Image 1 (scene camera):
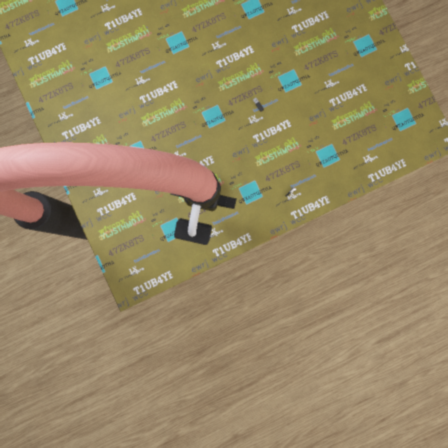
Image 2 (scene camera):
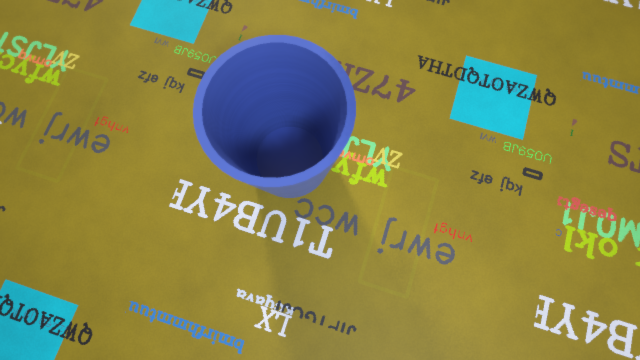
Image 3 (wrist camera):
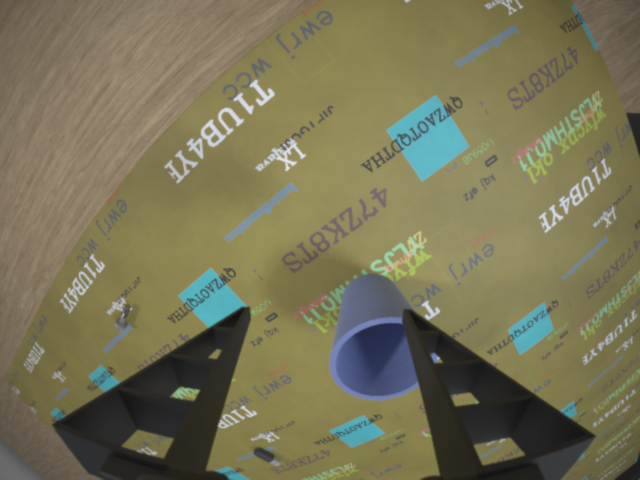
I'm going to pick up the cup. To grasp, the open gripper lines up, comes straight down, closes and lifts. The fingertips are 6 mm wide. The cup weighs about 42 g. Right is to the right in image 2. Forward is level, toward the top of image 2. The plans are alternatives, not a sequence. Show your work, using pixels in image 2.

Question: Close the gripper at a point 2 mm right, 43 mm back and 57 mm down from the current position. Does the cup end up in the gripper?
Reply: Open fingertips: (304, 51) and (379, 155)
Their height above the table: 48 mm
Way in: clear.
The fingers overlap it by 26 mm from their tips.
They meet a corner or a slope.
That's too steep for friction to hold.
Answer: No.

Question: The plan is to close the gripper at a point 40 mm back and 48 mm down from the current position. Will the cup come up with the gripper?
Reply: Open fingertips: (300, 35) and (378, 142)
Their height above the table: 56 mm
Way in: clear.
The fingers overlap it by 17 mm from their tips.
They meet a corner or a slope.
That's too steep for friction to hold.
Answer: No
